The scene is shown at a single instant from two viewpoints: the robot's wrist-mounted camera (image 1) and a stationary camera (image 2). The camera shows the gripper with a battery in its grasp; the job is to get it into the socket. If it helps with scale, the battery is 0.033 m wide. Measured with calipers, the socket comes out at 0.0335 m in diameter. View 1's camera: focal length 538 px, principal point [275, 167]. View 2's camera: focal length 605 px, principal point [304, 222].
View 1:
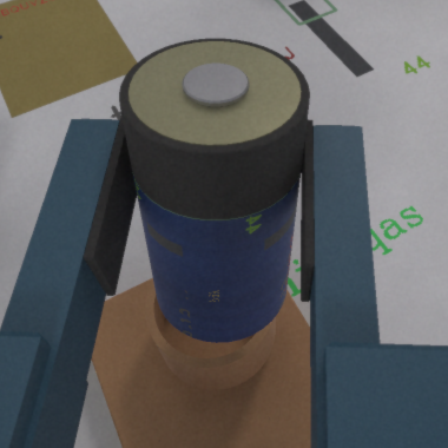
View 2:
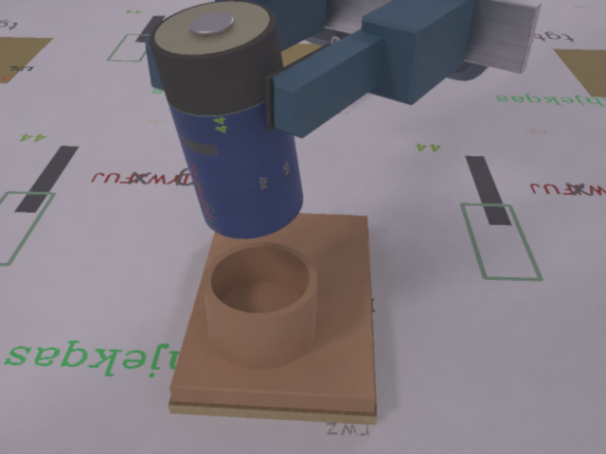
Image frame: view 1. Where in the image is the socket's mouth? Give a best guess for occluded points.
[210, 301]
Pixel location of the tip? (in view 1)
[222, 282]
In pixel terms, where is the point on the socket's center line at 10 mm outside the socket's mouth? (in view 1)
[207, 287]
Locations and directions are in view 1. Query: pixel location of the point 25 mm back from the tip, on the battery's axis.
[220, 219]
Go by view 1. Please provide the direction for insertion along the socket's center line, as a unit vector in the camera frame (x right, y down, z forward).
[0.00, 0.59, 0.81]
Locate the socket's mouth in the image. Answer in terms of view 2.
[260, 277]
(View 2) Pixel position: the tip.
[253, 204]
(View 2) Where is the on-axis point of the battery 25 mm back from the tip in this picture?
[238, 141]
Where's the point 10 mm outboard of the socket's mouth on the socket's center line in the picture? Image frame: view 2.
[259, 255]
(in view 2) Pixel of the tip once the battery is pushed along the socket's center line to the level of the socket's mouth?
[256, 263]
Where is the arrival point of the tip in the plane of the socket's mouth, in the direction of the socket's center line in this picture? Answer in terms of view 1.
[228, 318]
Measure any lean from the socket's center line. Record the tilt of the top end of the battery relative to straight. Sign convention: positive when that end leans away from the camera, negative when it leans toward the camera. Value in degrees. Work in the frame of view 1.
8°
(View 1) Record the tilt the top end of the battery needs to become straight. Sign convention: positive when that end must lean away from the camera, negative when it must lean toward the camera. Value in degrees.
-8°
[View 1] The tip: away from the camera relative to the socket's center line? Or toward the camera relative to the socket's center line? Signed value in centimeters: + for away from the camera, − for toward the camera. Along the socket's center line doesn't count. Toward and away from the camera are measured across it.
-0.67
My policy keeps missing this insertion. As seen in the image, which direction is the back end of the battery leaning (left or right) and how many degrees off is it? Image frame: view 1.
Right, 5 degrees
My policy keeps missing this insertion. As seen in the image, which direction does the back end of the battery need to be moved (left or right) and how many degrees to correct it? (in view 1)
Left, 5 degrees
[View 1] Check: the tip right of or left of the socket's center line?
right
